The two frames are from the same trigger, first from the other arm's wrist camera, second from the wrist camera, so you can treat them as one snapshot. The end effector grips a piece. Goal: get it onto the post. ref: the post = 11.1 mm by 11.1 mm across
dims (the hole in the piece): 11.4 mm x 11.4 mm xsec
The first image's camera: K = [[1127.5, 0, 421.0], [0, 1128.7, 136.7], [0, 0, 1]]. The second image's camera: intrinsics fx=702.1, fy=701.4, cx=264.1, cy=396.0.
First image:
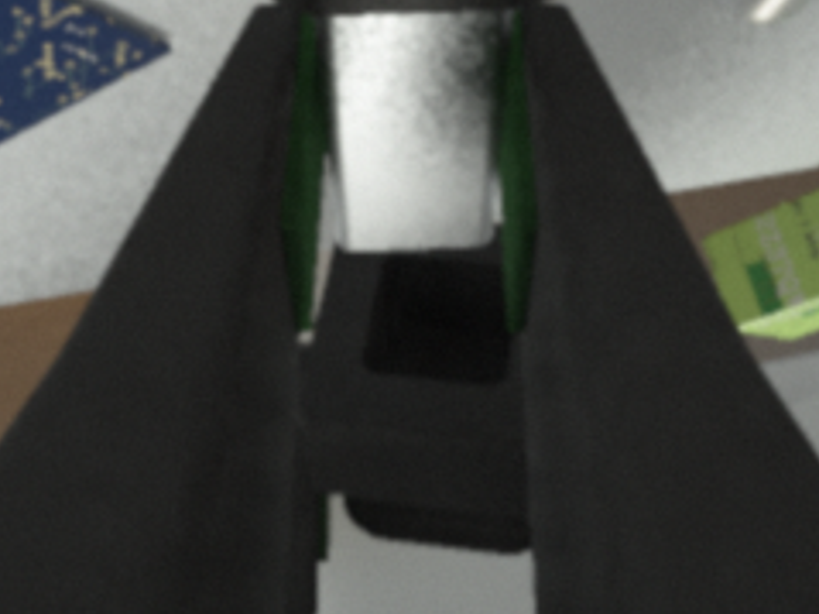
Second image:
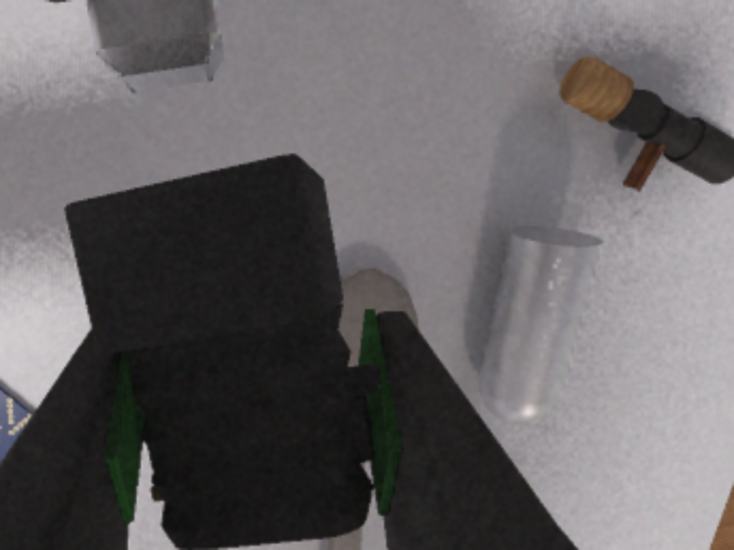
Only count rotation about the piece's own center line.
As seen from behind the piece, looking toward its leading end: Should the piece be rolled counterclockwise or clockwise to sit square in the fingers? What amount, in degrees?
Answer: clockwise, 12°

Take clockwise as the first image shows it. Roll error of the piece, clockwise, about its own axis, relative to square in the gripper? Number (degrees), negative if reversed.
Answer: +12

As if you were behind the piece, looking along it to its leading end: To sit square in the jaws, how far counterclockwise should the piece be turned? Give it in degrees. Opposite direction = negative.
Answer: -12
